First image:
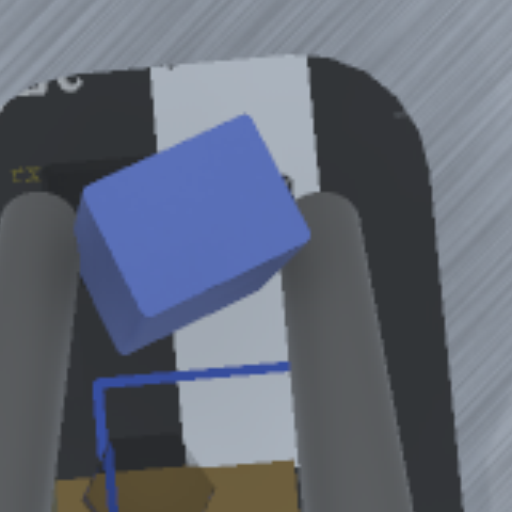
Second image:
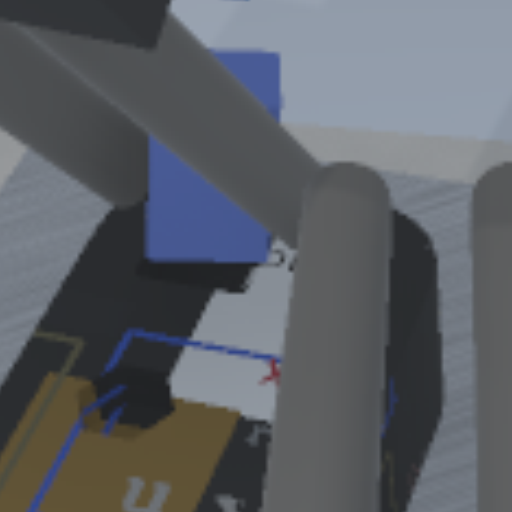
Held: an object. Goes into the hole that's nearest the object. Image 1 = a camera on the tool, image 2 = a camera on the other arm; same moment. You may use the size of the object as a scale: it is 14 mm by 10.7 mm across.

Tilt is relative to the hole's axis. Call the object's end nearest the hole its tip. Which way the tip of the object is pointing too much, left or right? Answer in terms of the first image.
It points too much to the left.
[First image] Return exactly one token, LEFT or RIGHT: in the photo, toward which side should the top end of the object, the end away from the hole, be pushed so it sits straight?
LEFT
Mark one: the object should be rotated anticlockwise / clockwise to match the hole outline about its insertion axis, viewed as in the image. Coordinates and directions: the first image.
clockwise
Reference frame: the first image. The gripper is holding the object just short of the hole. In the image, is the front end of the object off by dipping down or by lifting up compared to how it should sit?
down
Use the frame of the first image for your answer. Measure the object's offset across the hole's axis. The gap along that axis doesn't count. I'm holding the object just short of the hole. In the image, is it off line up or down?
down
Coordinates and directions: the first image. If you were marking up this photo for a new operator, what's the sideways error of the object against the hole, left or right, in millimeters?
Right, 4.1 mm
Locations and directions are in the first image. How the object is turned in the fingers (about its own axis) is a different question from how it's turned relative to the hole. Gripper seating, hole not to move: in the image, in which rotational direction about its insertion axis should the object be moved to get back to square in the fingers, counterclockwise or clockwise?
Clockwise
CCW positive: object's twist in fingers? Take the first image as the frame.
+27°
